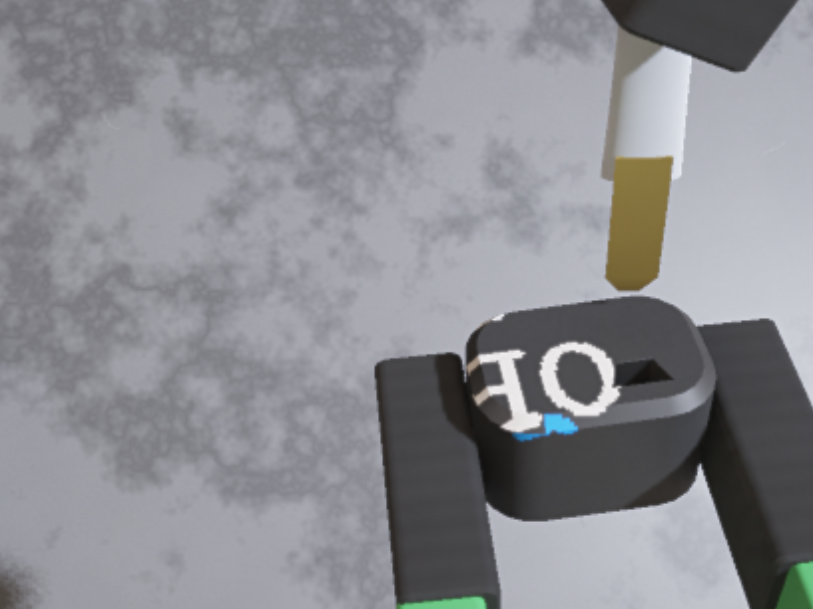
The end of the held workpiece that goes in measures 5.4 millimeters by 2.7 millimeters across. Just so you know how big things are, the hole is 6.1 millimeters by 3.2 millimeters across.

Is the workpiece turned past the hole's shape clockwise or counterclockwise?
clockwise
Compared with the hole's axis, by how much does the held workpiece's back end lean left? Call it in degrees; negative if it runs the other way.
0
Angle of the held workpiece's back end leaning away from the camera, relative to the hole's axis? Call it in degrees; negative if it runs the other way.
1
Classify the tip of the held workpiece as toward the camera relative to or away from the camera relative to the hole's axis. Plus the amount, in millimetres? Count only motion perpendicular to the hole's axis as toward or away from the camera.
Away, 9 mm
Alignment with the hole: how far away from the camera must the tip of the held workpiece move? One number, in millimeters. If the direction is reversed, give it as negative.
-9
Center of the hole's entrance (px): [638, 371]
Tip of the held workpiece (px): [628, 287]
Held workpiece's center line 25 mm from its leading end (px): [650, 82]
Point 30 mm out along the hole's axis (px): [667, 127]
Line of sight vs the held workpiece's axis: 49°
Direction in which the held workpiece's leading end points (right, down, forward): [0.08, 0.72, 0.69]
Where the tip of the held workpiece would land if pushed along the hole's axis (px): [626, 307]
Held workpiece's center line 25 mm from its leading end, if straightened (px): [649, 86]
